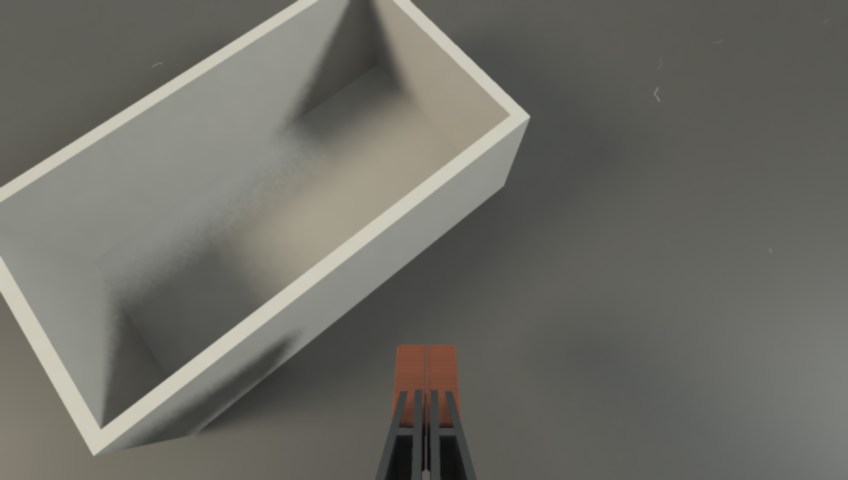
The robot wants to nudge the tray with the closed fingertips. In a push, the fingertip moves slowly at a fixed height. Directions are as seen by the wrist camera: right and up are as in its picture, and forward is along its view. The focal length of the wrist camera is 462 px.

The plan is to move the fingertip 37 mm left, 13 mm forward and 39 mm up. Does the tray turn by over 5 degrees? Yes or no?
No

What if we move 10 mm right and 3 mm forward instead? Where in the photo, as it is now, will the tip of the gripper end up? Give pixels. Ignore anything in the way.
(466, 364)

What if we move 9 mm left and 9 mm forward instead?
(394, 359)

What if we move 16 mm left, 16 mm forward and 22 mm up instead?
(370, 277)

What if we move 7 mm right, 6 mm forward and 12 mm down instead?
(452, 405)

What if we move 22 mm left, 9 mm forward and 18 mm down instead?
(346, 425)
